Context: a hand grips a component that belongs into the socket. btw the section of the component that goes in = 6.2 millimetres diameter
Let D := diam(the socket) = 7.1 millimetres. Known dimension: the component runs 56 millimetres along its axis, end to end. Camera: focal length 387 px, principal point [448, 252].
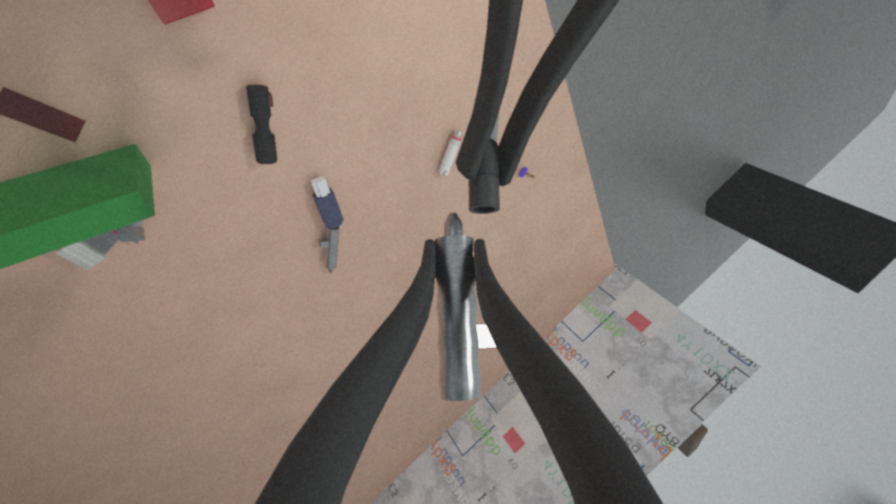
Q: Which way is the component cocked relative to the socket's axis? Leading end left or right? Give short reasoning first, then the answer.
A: Leading end at [452, 213]
50 mm back along its center line: [459, 375]
If it were straight, that would be at [454, 374]
The difference has a component of 5.1 px right
At about 3.37 px/mm, that's 5.1 / 3.37 = 1.5 mm
Its tail end leans asin(1.5 / 50) = 2° that way, so its leading end points left
Answer: left
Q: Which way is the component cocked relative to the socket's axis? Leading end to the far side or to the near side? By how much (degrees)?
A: 2 deg to the far side
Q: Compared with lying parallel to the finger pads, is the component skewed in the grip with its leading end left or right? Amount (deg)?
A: 2 deg left
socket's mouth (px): [484, 209]
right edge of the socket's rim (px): [495, 209]
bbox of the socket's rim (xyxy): [473, 206, 495, 212]
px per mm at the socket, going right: 3.1
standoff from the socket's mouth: 1.4 mm
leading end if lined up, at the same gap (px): [484, 213]
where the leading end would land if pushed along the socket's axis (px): [452, 209]
